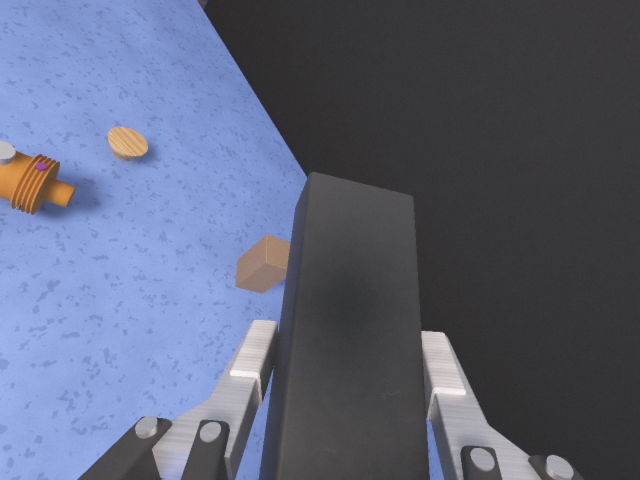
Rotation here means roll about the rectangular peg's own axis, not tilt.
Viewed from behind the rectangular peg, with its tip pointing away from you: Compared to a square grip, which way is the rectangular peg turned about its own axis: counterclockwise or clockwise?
Clockwise
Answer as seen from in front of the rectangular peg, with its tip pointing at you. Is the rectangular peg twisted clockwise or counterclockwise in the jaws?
Counterclockwise
